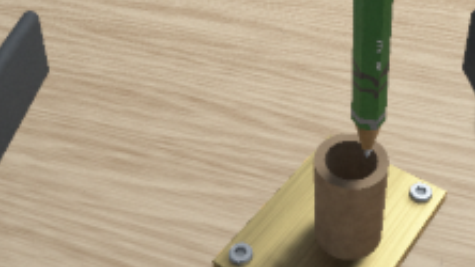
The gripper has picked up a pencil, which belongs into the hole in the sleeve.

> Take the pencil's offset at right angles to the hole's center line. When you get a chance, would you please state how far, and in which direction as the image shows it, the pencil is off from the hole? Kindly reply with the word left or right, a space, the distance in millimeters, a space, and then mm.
right 3.7 mm

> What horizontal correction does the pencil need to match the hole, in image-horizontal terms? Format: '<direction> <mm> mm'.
left 3.7 mm

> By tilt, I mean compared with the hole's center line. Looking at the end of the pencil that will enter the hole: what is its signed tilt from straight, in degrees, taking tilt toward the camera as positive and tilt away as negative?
2.0°

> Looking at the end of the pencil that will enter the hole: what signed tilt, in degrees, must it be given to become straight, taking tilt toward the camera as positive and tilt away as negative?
-2.0°

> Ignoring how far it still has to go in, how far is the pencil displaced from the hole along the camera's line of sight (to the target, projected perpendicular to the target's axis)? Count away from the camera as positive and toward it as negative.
+1.5 mm

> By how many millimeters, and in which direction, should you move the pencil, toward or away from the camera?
1.5 mm toward the camera
